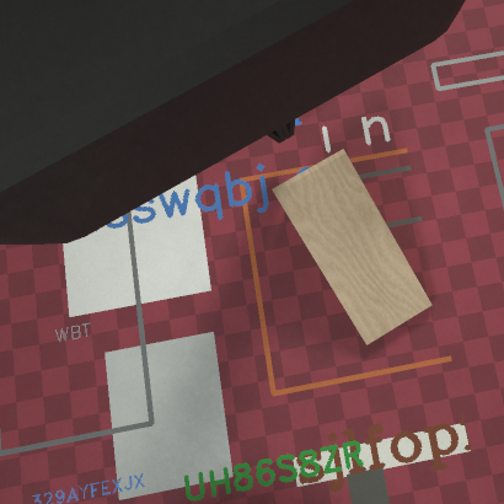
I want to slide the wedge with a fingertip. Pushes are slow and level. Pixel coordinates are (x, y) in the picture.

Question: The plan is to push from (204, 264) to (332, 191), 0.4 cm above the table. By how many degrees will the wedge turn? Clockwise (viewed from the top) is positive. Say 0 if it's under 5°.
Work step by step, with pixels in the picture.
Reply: In the picture, it goes mostly right.
The center of mass is at (345, 234).
The push's line passes above the center of mass.
Pushing right, above the center of mass, turns it clockwise.
Answer: 38
